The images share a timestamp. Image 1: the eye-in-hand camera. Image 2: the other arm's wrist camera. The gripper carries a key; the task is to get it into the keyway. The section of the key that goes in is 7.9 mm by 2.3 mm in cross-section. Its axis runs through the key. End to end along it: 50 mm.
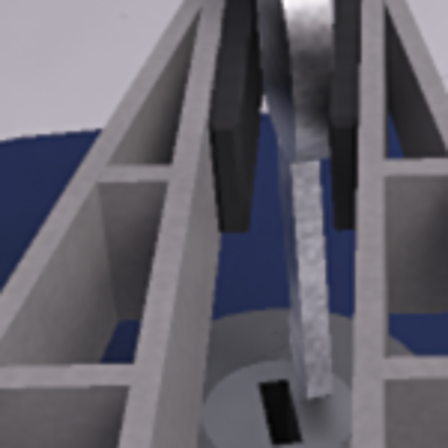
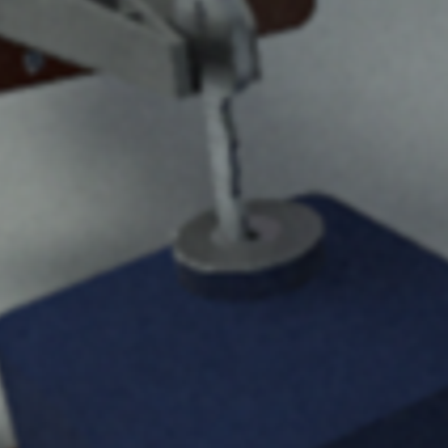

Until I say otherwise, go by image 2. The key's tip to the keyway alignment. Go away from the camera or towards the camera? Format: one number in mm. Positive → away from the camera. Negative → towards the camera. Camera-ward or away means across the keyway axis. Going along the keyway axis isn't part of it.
3.1
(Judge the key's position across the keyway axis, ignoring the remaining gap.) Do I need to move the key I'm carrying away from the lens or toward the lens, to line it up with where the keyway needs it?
I need to move it away from the lens.
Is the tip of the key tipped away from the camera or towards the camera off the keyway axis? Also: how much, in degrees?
Towards, 4 deg
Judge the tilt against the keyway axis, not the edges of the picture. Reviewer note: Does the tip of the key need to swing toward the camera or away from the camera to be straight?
The tip needs to swing 4° away from the camera.
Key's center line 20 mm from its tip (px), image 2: (224, 142)
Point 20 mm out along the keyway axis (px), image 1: (276, 231)
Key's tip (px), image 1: (312, 389)
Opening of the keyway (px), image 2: (246, 232)
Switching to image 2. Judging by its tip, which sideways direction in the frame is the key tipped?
Left
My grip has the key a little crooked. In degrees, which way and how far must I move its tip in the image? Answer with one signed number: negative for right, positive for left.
-2°
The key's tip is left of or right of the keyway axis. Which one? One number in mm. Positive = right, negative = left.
-2.1
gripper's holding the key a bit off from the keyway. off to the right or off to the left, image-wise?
to the left
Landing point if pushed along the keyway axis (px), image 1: (312, 394)
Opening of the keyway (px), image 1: (280, 412)
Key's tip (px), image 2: (236, 238)
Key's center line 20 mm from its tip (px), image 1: (300, 217)
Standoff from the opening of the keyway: 0.5 mm
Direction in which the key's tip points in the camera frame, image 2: [0.14, 0.87, 0.47]
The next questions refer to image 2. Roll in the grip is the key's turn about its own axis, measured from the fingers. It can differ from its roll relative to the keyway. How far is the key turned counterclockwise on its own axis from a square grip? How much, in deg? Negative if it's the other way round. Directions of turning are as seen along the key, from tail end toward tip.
15
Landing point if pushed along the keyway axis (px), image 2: (237, 240)
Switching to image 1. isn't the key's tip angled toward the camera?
no
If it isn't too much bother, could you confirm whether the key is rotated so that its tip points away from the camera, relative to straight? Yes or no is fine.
Yes
